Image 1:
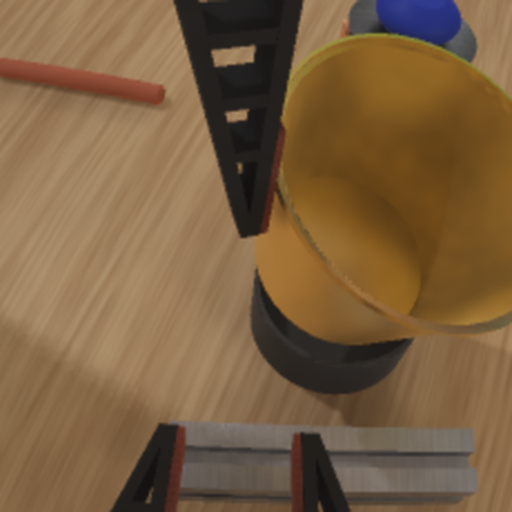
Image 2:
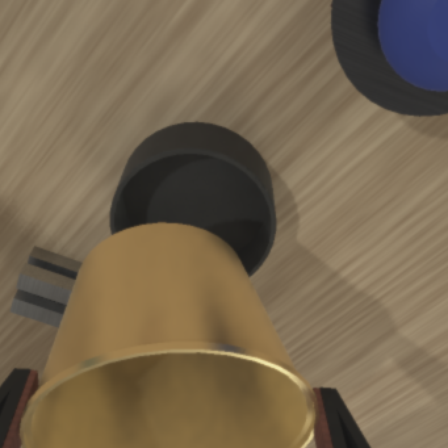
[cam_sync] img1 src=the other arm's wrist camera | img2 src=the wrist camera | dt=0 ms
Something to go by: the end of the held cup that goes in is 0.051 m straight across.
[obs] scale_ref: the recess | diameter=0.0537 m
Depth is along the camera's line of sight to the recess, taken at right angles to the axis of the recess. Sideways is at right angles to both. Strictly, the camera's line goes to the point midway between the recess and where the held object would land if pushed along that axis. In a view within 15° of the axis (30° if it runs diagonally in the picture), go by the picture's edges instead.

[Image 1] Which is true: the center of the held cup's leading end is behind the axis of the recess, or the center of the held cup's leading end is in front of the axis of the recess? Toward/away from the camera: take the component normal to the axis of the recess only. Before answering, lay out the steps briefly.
Image 1: leading end at [342, 256], recess at [343, 285]
Image 2: leading end at [161, 285], recess at [192, 228]
Let g be the gap along the axis, d the offset away from image 1's camera, and s the offset to the right in image 1
s ≈ -3.0 mm
In image 1 it looks 7.5 mm out along the axis: 0.52 g + 0.86 d + 0.01 s = 7.5
In image 2 it looks 18.6 mm out along the axis: 0.49 g - 0.72 d + 0.49 s = 18.6
Solving: g = 28.5 mm, d = -8.5 mm
Answer: in front

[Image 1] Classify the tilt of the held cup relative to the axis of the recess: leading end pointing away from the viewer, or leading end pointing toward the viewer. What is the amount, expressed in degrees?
away, 4°

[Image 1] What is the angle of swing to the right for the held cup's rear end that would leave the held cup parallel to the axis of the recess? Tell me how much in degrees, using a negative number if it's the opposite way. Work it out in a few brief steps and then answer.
Leading end at [342, 256]
50 mm back along its center line: [431, 172]
If it were straight, that would be at [382, 137]
The difference has a component of 57.6 px to the right
At about 4.62 px/mm, that's 57.6 / 4.62 = 12.5 mm
Its rear end leans asin(12.5 / 50) = 14° that way, so its leading end points to the left
Answer: -14
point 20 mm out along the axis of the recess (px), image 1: [355, 252]
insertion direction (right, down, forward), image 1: [-0.07, 0.42, 0.90]
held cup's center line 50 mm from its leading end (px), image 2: [171, 431]
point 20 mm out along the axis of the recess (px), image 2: [188, 259]
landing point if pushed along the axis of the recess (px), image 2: [170, 238]
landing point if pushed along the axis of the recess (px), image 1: [326, 303]

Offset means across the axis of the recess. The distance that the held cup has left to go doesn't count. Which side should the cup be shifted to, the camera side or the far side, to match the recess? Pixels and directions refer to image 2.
The camera side, 5.5 mm.

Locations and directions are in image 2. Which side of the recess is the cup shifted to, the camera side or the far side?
The far side, 5.5 mm.
